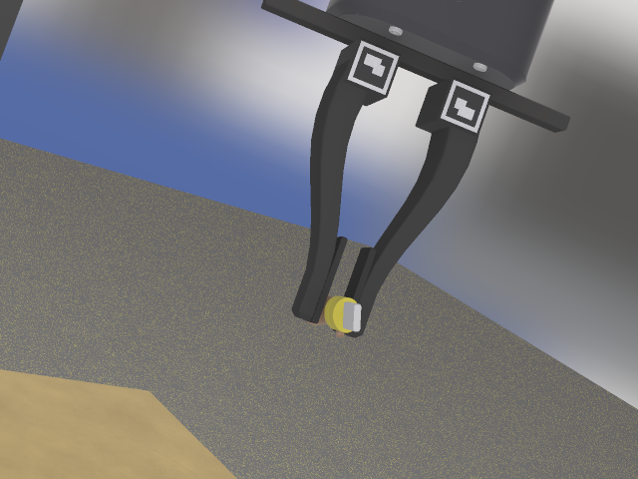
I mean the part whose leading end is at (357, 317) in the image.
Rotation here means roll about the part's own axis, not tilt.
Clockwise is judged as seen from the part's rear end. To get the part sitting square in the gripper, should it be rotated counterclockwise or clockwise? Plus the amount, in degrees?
17° counterclockwise
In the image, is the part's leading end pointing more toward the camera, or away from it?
Toward
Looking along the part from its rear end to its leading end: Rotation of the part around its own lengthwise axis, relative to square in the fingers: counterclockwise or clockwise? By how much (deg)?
17° clockwise
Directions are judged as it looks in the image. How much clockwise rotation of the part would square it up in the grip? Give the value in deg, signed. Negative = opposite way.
+17
